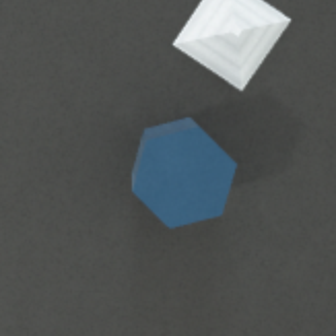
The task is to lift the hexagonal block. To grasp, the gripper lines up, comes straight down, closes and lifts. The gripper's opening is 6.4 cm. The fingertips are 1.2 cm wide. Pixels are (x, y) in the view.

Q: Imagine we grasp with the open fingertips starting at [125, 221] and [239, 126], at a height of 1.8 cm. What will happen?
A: It's held firmly, and lifts cleanly.
